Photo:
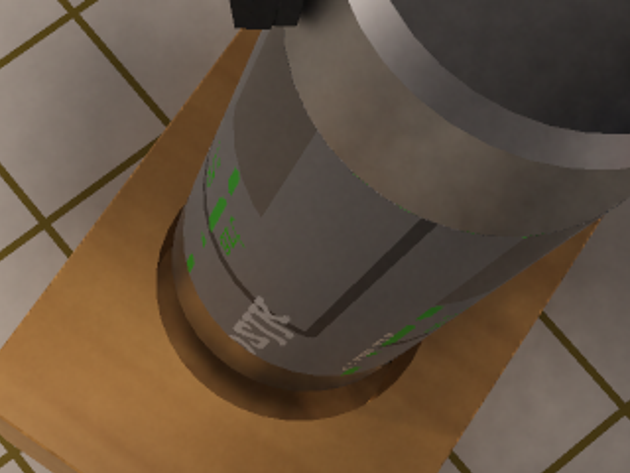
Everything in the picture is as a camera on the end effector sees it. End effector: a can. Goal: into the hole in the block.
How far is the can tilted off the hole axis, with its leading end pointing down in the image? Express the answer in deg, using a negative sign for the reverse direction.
0

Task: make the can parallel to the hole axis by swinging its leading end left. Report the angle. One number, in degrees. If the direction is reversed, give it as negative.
-4

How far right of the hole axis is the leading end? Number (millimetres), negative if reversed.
+0.1

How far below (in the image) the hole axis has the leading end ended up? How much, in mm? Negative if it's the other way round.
-2.2

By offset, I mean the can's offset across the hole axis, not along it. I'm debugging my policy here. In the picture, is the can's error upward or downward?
Upward

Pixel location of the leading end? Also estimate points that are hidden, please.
(296, 270)

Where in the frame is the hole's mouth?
(293, 286)

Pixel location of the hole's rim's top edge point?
(288, 158)

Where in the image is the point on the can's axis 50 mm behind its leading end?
(435, 101)

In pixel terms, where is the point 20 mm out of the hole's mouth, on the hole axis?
(327, 235)

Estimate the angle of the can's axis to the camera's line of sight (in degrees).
27°

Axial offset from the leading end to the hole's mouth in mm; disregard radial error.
1.4 mm

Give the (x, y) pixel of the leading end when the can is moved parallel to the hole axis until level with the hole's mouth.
(293, 273)

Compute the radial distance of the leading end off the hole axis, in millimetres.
2.2 mm

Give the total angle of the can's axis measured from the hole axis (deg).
4°
